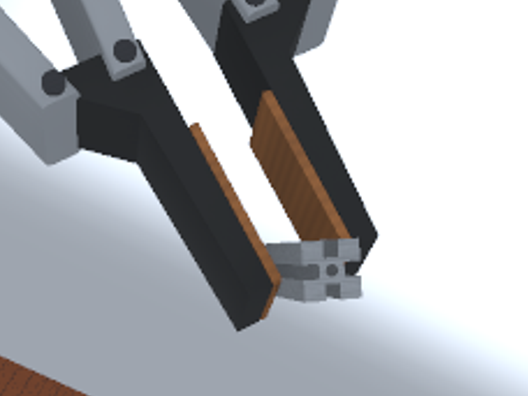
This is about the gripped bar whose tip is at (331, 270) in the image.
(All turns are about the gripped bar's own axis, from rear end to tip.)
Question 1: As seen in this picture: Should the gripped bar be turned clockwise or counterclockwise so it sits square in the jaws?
counterclockwise
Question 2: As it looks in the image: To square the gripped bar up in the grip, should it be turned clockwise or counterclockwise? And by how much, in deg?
19° counterclockwise
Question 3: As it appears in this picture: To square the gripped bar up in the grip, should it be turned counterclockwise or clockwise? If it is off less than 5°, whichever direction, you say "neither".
counterclockwise
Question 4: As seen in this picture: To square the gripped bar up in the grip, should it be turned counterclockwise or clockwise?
counterclockwise
